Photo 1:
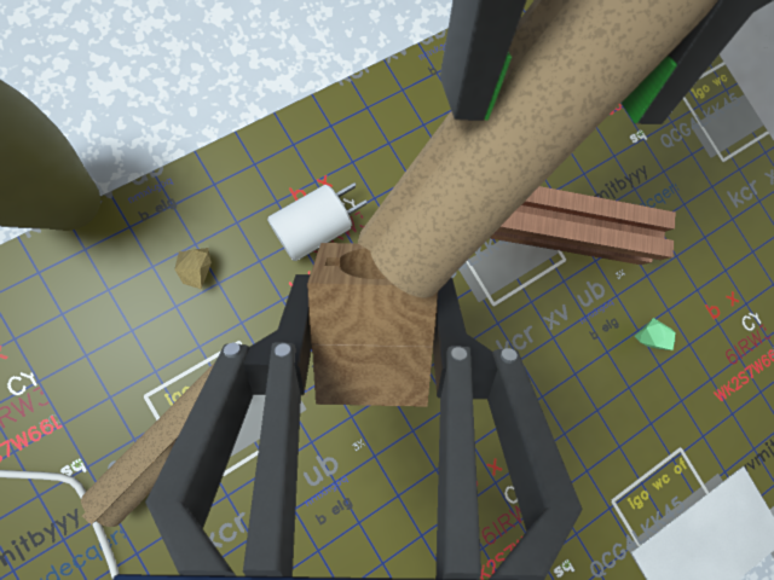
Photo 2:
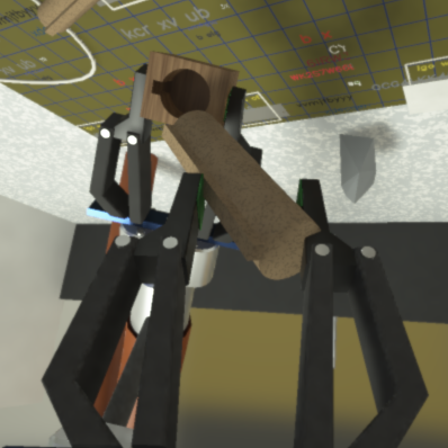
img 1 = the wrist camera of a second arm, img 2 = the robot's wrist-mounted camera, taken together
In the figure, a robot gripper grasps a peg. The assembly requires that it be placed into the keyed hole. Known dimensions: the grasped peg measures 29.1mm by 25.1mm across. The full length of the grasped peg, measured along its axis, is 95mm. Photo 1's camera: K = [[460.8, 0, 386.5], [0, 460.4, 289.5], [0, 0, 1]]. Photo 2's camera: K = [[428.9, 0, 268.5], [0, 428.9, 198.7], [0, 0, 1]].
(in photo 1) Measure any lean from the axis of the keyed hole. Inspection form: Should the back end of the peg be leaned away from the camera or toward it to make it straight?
The back end should be leaned 11° away from the camera.

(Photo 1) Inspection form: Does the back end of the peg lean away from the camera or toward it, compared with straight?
The back end leans 11° toward the camera.

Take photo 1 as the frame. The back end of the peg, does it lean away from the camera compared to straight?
No

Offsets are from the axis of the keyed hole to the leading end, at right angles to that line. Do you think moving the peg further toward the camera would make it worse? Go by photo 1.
Yes

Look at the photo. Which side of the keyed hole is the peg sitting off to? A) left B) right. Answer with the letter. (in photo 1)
B

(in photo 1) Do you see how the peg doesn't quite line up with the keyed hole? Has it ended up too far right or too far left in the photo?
It's ended up too far right.

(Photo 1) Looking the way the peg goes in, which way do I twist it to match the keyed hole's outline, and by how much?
Counterclockwise, 3°

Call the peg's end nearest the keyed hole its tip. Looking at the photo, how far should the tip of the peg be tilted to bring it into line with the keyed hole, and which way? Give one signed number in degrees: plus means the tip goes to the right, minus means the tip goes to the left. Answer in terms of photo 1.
32°

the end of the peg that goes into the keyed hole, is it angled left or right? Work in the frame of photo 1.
left
